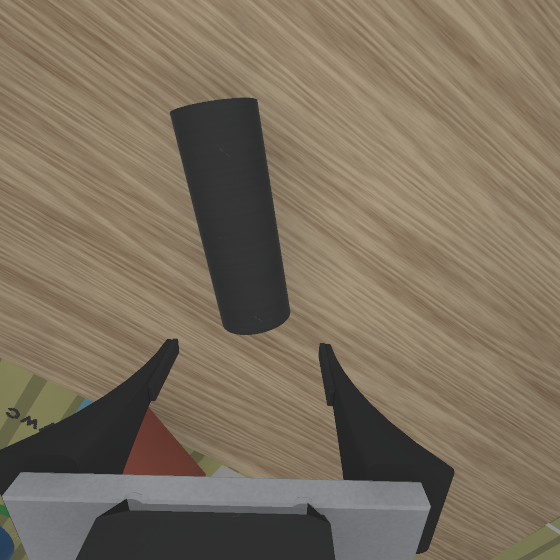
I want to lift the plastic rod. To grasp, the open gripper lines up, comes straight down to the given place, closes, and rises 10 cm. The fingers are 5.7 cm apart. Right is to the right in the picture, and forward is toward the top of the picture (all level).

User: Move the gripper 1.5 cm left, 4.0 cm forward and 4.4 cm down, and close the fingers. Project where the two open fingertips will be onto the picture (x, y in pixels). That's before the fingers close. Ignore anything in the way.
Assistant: (164, 224) and (282, 228)

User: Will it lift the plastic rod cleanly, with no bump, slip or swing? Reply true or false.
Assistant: true

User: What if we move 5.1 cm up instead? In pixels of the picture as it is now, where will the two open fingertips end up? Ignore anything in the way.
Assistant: (123, 455) and (339, 460)

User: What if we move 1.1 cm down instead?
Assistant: (186, 330) and (315, 334)

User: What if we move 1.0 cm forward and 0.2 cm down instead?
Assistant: (177, 322) and (319, 326)

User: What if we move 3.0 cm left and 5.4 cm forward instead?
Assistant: (74, 210) and (240, 216)
